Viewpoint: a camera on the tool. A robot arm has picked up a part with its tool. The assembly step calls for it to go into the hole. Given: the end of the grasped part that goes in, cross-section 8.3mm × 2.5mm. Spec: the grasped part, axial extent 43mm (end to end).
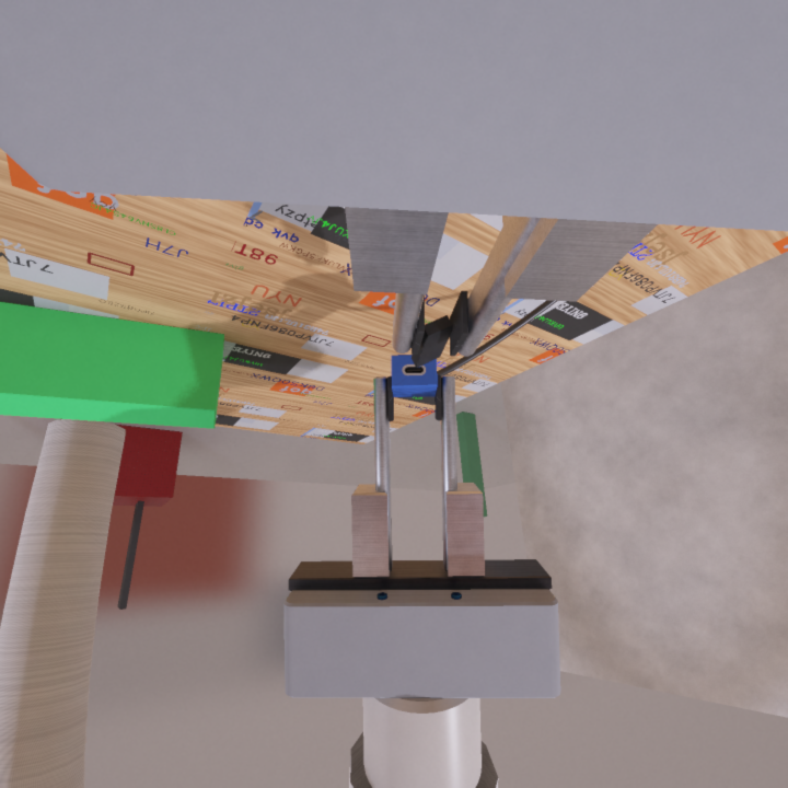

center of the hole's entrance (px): (414, 370)
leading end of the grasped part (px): (423, 362)
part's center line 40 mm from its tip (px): (436, 328)
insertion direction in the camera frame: [0.04, 0.22, 0.97]
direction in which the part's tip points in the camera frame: [-0.05, 0.22, 0.97]
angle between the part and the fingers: 0°
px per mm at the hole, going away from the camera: 2.0
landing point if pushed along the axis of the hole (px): (423, 368)
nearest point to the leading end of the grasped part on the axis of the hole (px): (414, 364)
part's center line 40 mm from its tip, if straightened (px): (427, 328)
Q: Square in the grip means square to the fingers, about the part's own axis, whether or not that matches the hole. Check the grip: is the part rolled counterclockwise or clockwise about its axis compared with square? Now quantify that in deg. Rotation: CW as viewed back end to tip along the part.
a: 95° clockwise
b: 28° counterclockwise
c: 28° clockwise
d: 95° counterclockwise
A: b
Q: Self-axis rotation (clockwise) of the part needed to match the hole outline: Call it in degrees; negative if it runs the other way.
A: 25
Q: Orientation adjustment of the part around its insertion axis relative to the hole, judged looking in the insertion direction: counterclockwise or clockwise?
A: clockwise
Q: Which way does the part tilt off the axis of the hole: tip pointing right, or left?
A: left
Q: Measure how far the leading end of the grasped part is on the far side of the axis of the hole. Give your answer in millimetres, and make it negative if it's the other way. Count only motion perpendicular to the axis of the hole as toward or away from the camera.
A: 1.1
